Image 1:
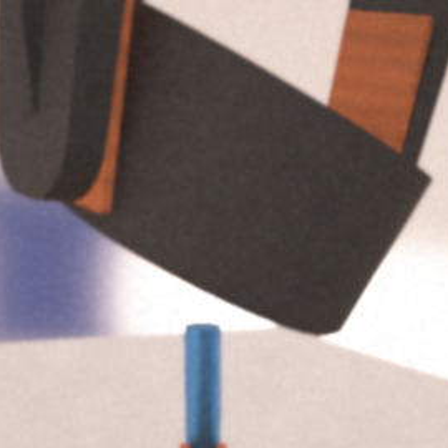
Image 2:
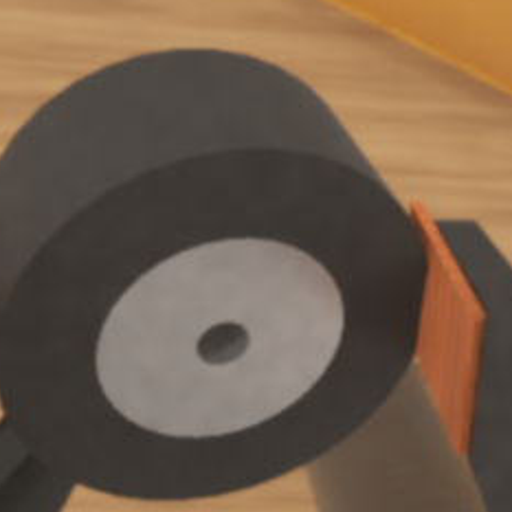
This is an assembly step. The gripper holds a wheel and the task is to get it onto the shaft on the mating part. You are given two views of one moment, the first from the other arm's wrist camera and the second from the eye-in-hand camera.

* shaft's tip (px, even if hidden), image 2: (196, 201)
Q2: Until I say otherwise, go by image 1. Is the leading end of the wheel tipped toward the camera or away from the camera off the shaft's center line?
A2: away
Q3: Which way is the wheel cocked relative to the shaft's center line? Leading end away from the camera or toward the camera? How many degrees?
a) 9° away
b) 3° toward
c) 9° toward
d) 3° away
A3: d
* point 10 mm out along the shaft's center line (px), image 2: (187, 222)
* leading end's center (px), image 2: (175, 221)
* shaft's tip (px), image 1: (202, 325)
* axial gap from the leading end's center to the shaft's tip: 10 mm
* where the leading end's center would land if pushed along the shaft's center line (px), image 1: (194, 327)
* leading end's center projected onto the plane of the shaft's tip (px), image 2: (184, 201)
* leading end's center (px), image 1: (194, 251)
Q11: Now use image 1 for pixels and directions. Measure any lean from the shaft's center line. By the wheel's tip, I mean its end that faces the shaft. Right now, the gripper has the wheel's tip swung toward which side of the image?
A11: Left
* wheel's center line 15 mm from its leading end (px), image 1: (250, 139)
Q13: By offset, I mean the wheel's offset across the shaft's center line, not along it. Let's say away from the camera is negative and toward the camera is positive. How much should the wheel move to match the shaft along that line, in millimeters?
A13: -1 mm
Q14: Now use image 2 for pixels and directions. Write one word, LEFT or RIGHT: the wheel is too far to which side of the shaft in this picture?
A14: LEFT
